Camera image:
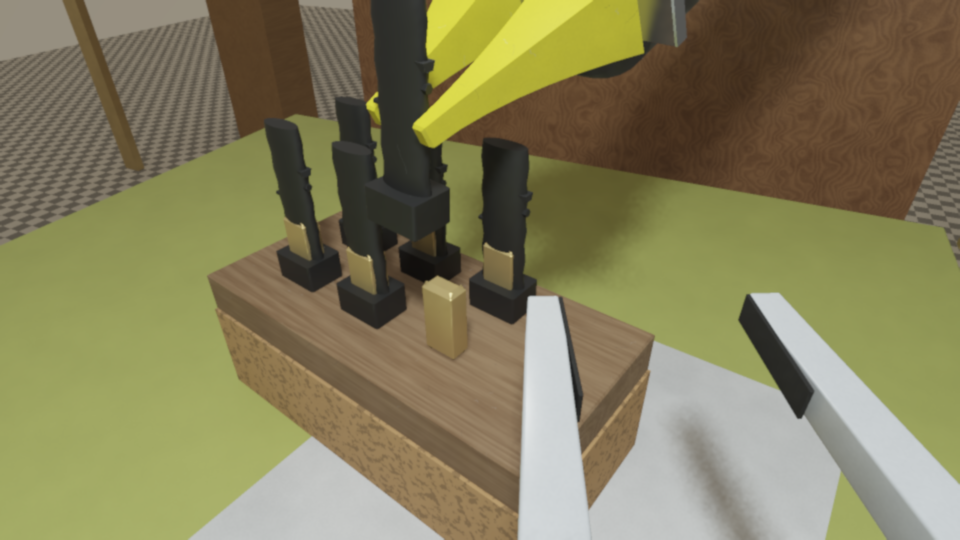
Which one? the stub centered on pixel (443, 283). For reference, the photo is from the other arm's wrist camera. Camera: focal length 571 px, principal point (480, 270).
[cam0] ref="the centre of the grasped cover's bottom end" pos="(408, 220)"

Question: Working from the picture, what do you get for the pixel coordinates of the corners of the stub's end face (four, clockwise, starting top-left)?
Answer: (424, 282), (437, 273), (463, 285), (450, 294)
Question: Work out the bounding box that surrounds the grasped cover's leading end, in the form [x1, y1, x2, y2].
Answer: [366, 200, 451, 243]
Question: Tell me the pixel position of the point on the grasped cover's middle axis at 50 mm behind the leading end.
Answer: (401, 80)
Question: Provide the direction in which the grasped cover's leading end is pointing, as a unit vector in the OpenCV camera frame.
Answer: [-0.03, 0.81, 0.58]
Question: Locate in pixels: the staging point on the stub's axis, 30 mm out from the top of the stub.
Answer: (439, 212)
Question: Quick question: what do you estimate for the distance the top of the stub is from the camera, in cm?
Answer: 21.2 cm
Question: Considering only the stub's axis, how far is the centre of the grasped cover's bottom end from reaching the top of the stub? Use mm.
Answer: 23.2 mm
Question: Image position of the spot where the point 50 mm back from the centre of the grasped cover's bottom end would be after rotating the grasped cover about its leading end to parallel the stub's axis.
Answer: (396, 78)
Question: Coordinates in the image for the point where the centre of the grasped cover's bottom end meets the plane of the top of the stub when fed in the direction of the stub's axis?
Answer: (413, 273)
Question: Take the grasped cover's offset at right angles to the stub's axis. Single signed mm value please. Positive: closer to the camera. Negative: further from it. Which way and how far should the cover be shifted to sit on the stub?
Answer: 8.0
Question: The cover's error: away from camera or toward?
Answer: Away from the camera.
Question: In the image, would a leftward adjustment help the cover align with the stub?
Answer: No
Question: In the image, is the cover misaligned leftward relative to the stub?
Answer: Yes
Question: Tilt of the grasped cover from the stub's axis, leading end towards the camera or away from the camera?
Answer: Away
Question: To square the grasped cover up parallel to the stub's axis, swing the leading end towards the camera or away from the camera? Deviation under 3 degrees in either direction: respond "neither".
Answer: neither
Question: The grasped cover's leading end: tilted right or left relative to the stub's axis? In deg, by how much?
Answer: Left, 2 degrees
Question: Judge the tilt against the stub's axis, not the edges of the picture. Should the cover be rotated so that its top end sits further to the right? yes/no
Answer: no
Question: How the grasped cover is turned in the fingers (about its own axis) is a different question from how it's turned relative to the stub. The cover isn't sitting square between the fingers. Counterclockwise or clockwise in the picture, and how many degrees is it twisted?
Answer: Counterclockwise, 9°
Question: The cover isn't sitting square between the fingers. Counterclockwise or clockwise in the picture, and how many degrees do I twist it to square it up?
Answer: Clockwise, 9°
